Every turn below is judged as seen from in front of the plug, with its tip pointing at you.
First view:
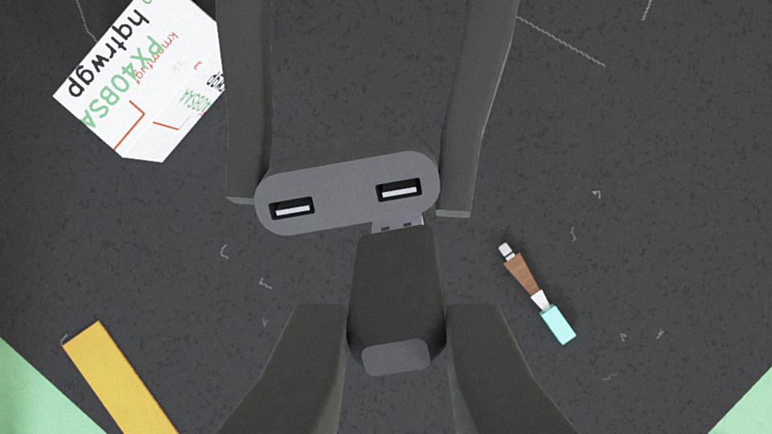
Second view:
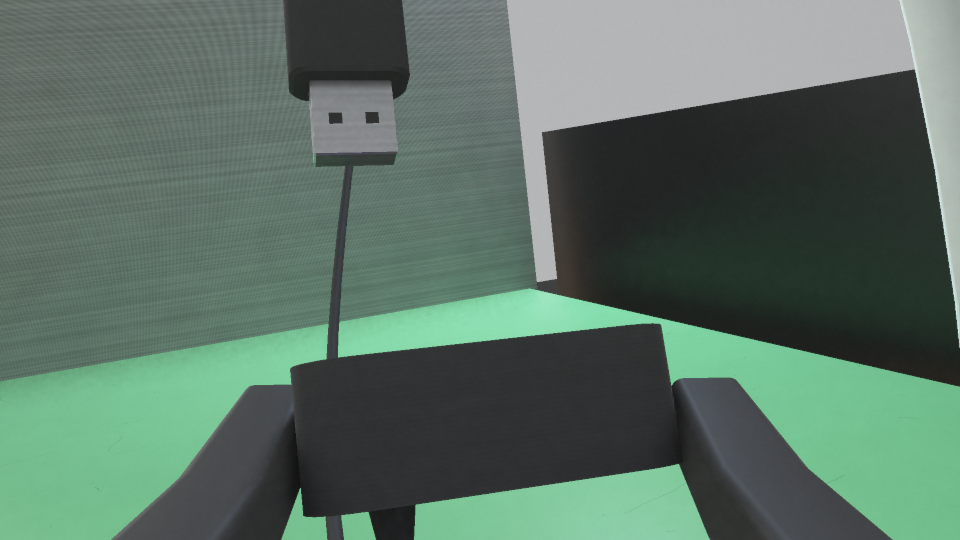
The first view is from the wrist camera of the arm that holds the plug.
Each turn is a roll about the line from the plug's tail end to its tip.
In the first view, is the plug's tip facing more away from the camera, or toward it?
Away
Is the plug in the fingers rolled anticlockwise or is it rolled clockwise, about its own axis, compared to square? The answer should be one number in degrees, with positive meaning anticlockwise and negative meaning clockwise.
-12
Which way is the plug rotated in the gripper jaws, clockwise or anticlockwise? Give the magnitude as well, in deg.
Clockwise, 12°
